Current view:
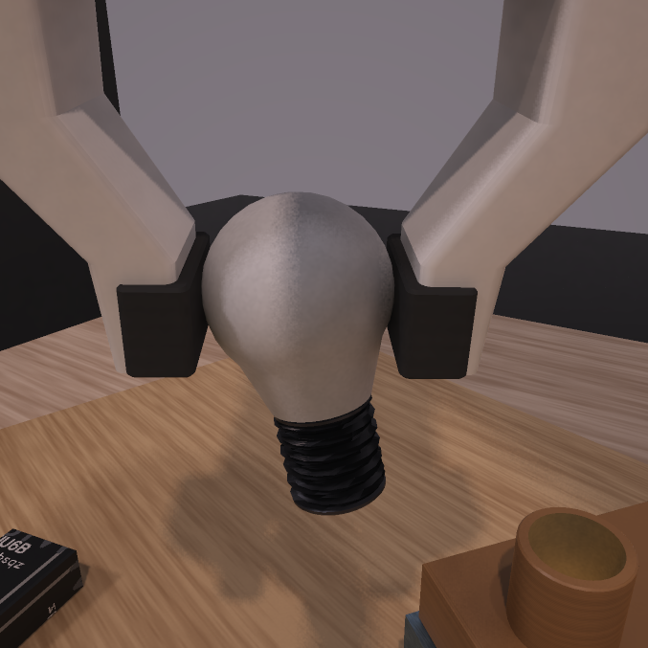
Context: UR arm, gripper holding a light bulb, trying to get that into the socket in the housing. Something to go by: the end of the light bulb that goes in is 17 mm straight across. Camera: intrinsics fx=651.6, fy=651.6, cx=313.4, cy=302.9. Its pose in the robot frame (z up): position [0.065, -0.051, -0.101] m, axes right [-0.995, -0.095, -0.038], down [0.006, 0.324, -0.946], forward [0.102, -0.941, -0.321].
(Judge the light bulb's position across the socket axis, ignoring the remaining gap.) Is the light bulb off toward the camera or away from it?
toward
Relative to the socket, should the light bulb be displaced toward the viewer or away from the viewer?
Away from the viewer
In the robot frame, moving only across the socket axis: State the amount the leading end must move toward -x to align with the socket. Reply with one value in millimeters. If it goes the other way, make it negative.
44.9
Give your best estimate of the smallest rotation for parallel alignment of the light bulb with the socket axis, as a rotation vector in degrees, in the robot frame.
[-7, -11, 1]
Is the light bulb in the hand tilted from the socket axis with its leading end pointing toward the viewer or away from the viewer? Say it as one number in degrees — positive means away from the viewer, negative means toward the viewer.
-5
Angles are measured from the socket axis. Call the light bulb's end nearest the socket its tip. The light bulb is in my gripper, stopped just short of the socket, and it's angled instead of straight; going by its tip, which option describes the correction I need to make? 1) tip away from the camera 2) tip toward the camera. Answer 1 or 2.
1
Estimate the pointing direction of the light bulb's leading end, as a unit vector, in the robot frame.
[-0.16, 0.05, -0.99]
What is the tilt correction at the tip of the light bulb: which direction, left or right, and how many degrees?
Left, 12°
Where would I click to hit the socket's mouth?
(576, 544)
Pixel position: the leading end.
(339, 488)
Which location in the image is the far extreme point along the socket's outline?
(572, 514)
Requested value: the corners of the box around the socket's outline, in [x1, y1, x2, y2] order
[528, 513, 626, 580]
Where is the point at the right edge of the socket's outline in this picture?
(625, 553)
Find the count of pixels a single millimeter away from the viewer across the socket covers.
3.7
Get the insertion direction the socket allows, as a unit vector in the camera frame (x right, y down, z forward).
[0.01, 0.92, 0.40]
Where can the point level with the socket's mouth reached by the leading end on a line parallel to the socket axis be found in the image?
(338, 572)
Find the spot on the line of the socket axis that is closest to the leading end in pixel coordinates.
(591, 463)
